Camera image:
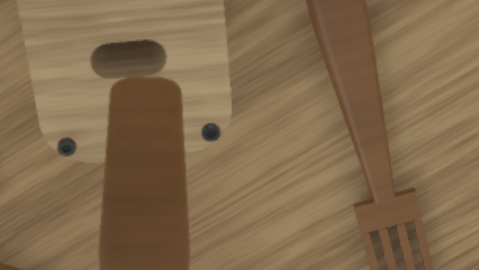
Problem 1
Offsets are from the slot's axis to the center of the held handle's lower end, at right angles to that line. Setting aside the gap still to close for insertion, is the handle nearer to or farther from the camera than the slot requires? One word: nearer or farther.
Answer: nearer
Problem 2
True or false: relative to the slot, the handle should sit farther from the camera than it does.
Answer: True
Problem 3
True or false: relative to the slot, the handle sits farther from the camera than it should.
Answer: False
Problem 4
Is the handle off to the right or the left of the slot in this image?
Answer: The right
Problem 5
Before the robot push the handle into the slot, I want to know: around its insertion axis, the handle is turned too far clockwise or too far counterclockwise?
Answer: Too far clockwise
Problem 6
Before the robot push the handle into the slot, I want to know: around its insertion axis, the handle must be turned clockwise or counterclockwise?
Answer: Counterclockwise
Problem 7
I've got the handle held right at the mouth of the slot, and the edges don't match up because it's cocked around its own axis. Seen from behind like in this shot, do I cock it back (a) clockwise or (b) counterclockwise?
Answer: b
